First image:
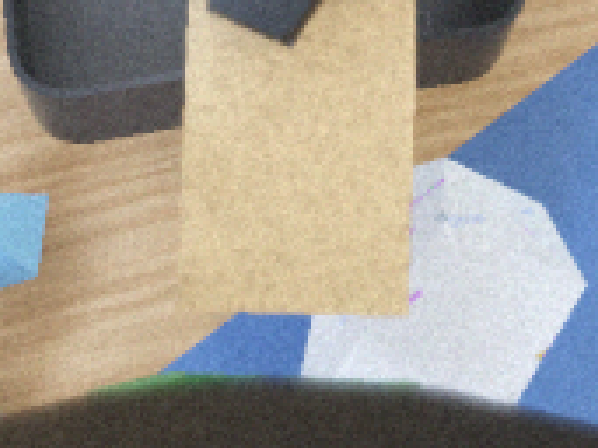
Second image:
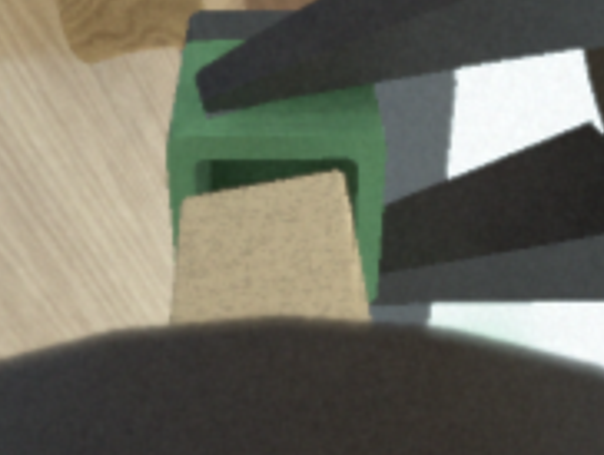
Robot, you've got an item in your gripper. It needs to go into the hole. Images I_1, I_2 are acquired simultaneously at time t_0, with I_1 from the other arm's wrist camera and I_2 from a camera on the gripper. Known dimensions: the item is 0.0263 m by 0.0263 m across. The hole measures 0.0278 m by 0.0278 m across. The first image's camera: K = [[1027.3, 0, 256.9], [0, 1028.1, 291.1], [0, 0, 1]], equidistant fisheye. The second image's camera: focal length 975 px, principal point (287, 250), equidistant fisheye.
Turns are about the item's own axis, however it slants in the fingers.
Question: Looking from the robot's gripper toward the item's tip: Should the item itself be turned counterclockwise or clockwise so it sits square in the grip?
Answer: Clockwise

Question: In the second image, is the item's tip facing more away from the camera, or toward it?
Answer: Away

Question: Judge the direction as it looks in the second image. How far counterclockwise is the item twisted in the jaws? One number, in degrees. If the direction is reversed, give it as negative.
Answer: 11.1

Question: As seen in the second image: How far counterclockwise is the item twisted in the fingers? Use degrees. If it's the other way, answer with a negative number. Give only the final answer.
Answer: 11.1
